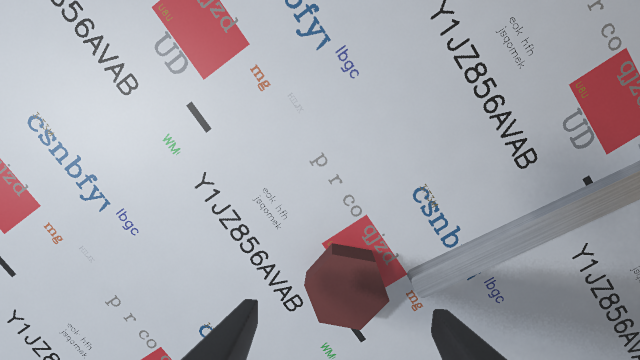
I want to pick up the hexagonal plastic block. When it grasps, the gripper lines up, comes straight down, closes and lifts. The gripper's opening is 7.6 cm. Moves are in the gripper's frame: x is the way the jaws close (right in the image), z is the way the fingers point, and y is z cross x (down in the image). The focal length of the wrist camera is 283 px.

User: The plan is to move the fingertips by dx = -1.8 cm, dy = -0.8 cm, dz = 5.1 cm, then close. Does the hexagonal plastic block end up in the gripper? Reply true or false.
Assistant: false
